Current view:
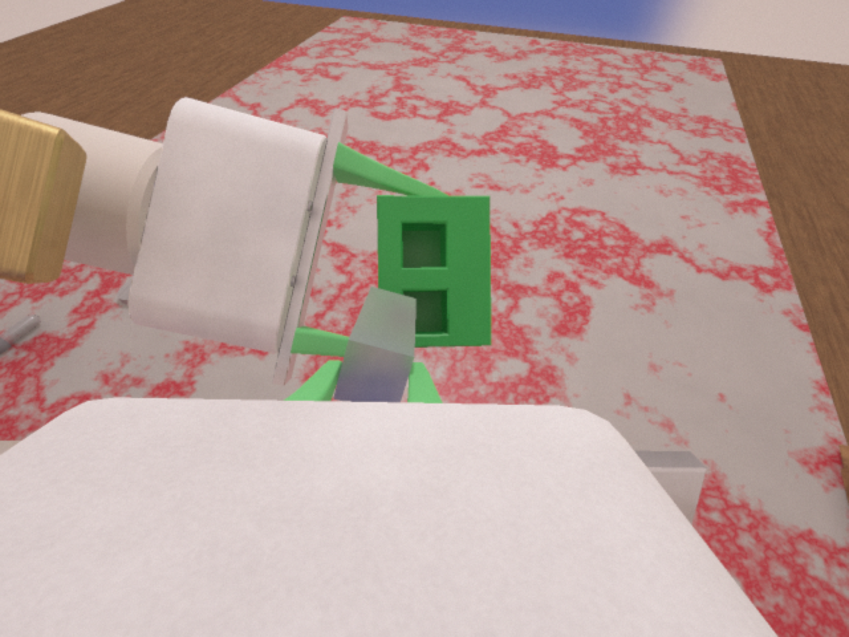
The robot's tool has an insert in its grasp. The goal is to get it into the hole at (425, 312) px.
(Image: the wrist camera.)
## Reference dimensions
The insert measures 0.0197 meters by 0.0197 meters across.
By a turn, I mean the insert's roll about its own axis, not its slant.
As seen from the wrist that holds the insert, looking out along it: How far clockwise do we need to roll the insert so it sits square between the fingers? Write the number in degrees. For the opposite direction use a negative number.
-15
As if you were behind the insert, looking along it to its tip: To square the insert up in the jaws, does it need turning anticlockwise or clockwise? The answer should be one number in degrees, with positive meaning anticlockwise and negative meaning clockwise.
15
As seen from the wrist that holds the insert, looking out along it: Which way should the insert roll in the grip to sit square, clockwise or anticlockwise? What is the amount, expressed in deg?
anticlockwise, 15°
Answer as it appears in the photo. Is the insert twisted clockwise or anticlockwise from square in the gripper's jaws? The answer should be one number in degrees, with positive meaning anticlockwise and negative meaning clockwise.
-15
